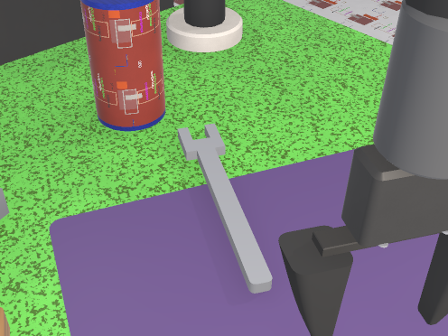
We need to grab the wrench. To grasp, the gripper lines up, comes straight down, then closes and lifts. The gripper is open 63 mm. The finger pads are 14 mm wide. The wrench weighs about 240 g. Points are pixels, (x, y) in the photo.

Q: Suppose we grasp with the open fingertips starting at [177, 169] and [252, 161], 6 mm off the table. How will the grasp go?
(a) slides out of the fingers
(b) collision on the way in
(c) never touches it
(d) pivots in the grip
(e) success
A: e
